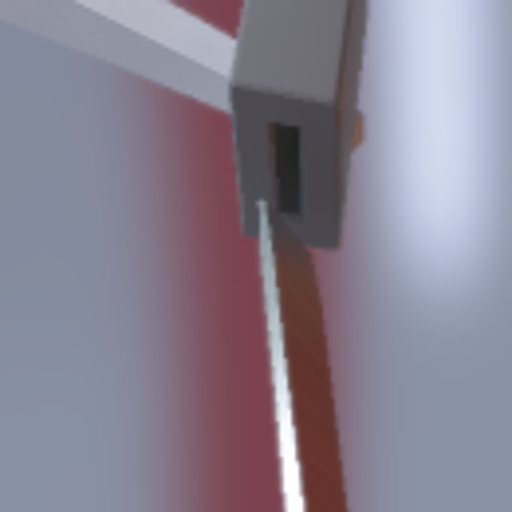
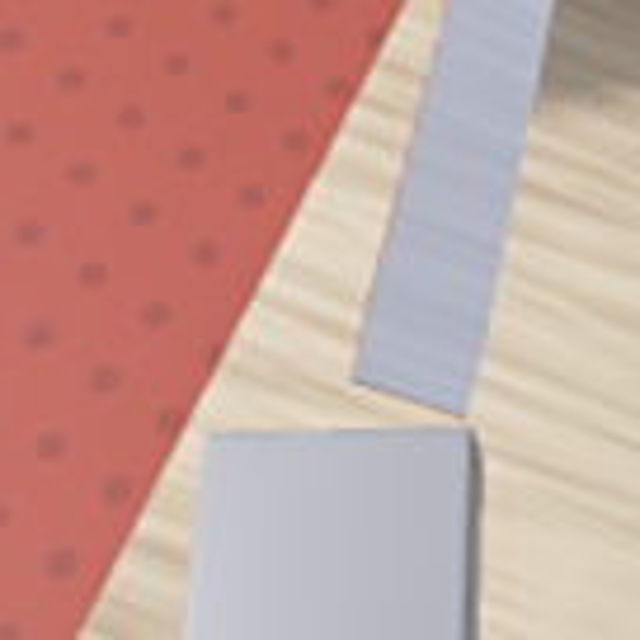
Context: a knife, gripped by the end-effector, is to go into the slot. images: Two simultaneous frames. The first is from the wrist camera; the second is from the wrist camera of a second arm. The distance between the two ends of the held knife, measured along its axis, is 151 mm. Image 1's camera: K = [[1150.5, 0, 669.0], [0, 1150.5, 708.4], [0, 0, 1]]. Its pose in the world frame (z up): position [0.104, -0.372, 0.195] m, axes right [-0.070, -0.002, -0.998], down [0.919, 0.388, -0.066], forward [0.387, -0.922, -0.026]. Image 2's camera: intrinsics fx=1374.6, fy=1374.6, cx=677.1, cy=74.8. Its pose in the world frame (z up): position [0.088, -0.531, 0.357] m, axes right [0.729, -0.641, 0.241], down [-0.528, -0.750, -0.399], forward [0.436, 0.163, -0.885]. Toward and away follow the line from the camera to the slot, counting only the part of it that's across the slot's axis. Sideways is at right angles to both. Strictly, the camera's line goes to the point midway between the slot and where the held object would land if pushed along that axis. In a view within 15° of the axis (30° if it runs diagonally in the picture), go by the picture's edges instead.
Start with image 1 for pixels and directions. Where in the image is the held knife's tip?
[286, 228]
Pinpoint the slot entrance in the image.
[287, 174]
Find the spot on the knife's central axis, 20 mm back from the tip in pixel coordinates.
[303, 375]
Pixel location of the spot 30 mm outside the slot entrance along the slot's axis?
[257, 372]
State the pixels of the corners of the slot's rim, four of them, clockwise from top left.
[272, 126], [298, 130], [301, 219], [278, 215]
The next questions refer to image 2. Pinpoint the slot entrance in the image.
[351, 446]
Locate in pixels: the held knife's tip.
[409, 399]
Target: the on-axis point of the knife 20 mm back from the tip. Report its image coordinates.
[454, 202]
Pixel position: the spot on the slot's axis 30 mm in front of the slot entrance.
[376, 120]
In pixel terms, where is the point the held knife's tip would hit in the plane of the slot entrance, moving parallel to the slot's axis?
[406, 444]
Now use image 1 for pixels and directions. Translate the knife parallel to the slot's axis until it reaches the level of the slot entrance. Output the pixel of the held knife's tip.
[289, 206]
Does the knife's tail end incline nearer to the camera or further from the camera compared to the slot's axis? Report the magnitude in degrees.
6° further
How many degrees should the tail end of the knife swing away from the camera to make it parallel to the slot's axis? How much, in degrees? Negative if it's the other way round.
-6
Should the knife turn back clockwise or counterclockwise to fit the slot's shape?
clockwise
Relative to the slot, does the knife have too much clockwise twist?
No.
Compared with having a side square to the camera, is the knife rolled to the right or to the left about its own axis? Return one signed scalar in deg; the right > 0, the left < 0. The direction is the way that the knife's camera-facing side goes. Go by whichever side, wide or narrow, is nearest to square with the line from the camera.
-26
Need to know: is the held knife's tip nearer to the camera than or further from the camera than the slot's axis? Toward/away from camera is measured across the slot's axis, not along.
Further
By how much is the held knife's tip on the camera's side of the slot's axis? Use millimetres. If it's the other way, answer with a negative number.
-4.4
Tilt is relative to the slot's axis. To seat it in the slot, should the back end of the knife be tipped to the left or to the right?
left
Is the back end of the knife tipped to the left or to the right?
right
